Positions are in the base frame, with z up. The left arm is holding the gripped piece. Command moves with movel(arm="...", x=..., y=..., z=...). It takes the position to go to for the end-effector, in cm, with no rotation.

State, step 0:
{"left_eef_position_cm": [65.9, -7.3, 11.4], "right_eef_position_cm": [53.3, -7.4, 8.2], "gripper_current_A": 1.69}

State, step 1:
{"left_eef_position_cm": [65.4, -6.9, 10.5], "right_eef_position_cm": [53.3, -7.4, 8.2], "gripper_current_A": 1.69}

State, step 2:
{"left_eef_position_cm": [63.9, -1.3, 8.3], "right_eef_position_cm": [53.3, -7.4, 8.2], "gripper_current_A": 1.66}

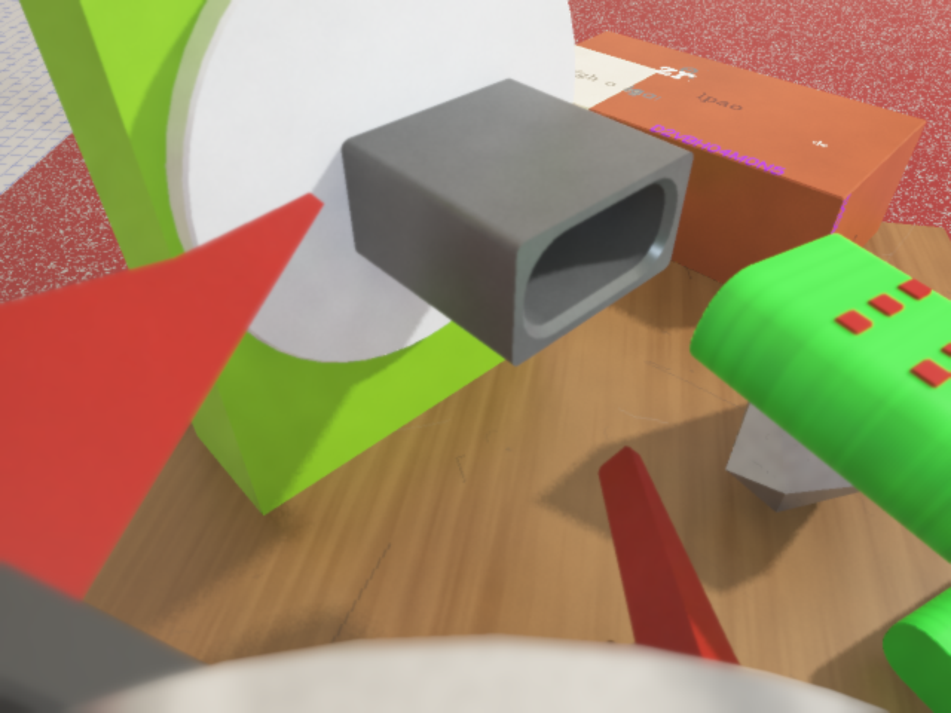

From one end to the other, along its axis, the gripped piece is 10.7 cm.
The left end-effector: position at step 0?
[65.9, -7.3, 11.4]

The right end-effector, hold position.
movel(arm="right", x=53.3, y=-7.4, z=8.2)
